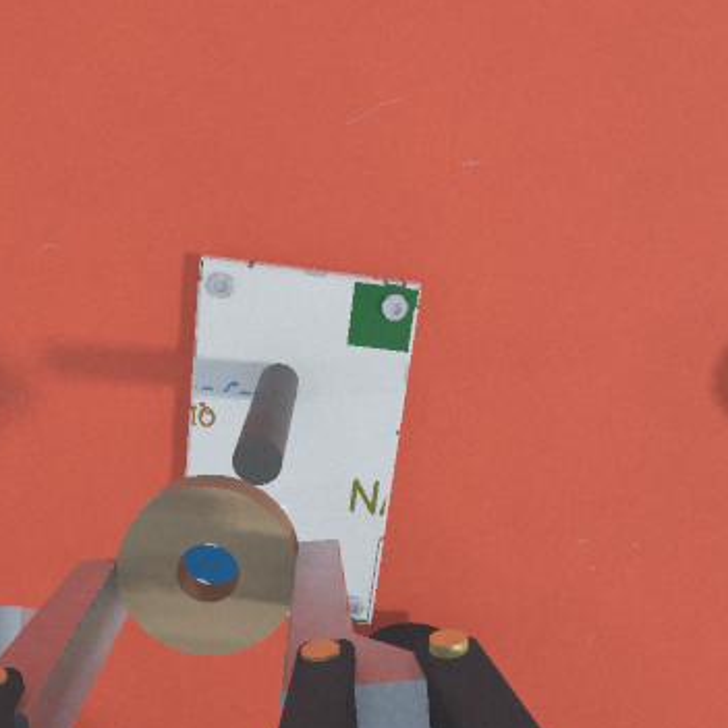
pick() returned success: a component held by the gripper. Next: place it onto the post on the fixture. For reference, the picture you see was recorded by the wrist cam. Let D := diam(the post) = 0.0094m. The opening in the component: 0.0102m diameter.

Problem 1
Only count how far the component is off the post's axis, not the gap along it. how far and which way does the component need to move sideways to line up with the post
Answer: 2.7 mm right
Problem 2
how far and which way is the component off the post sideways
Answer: 2.7 mm left
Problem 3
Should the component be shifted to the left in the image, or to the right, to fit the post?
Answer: It should be shifted to the right.
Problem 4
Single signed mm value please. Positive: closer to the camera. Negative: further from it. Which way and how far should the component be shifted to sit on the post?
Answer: 9.8
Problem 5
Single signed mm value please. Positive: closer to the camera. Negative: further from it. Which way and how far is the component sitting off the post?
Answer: -9.8
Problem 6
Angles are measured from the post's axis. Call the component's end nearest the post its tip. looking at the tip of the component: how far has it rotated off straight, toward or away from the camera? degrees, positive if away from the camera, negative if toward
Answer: +5°
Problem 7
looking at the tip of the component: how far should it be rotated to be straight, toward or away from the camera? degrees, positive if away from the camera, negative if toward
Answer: -5°
